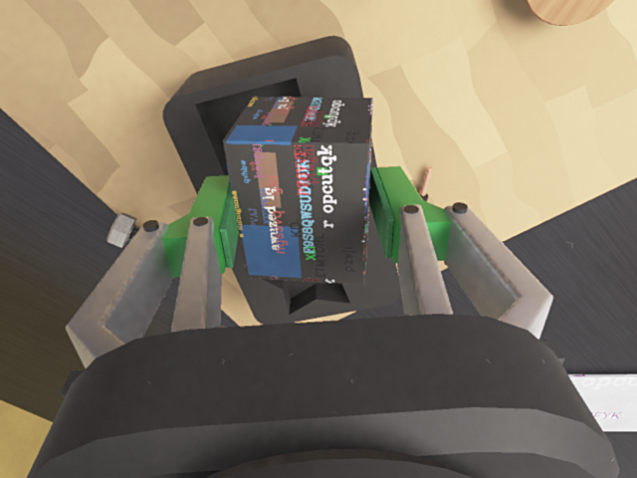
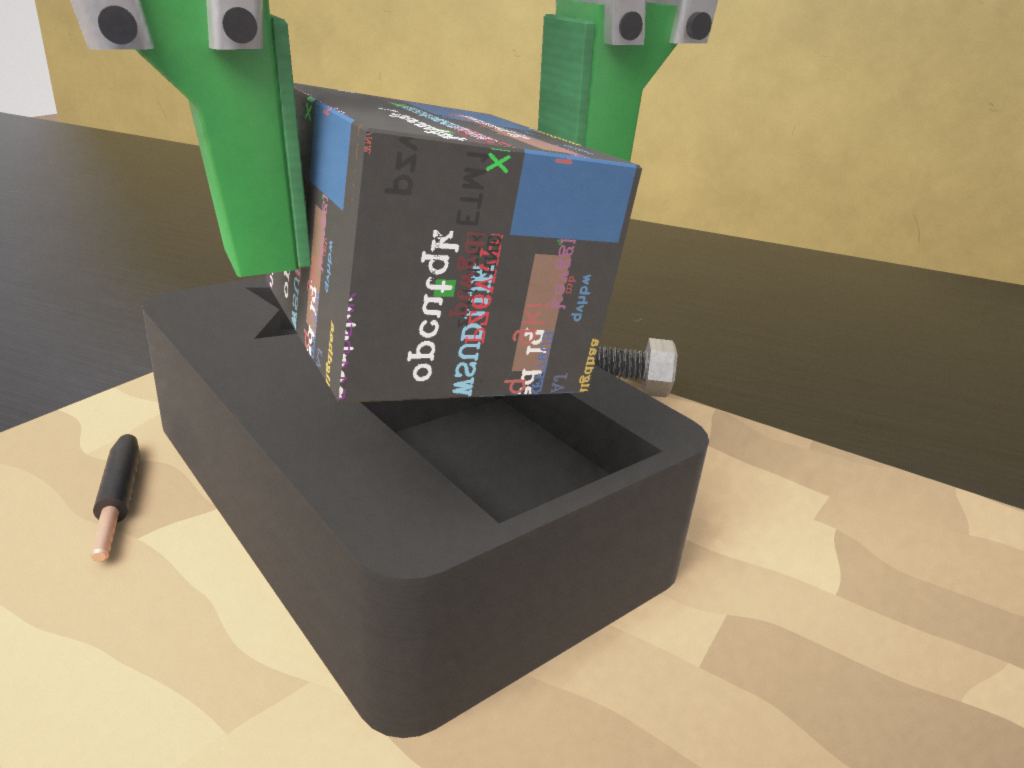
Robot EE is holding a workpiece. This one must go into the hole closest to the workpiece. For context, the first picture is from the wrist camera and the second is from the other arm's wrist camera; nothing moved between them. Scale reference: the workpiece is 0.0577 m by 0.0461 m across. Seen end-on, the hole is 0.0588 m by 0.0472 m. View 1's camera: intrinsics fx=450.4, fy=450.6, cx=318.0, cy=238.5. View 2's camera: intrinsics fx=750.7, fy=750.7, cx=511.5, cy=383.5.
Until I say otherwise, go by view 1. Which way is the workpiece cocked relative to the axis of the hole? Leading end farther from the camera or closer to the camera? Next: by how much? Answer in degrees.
3 degrees closer
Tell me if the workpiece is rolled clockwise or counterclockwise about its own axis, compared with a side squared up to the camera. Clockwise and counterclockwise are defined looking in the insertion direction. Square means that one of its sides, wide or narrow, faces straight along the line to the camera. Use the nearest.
counterclockwise
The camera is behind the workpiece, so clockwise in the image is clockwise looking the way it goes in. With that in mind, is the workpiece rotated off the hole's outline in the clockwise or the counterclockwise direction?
It's rotated off in the clockwise direction.
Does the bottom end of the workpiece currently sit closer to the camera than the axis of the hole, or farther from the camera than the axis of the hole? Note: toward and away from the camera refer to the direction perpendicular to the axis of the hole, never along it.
closer
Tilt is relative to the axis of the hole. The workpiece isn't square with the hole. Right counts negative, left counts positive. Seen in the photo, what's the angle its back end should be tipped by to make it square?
-7°
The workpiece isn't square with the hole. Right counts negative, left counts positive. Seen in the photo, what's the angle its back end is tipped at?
7°
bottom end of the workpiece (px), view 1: (315,165)
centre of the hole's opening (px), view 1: (265,151)
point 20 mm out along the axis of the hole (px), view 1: (261,169)
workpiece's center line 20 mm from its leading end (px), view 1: (308,189)
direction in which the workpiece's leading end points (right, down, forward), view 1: [0.13, -0.60, 0.79]
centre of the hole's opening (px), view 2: (501,421)
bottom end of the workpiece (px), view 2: (414,333)
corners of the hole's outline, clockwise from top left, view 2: (351,394), (503,352), (662,451), (498,523)
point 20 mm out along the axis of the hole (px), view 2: (508,345)
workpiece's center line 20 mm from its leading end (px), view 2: (428,234)
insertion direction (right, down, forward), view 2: [-0.08, 0.88, 0.47]
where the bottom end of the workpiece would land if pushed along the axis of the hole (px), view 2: (412,453)
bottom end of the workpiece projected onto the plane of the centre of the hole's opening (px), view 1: (315,138)
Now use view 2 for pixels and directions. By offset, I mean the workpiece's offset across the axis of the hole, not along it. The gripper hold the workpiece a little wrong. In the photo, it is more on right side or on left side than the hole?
Left side
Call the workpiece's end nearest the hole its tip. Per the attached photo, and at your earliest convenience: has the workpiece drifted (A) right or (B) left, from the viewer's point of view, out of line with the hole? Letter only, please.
B
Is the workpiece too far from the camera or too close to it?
Too close to the camera, by 15 mm.
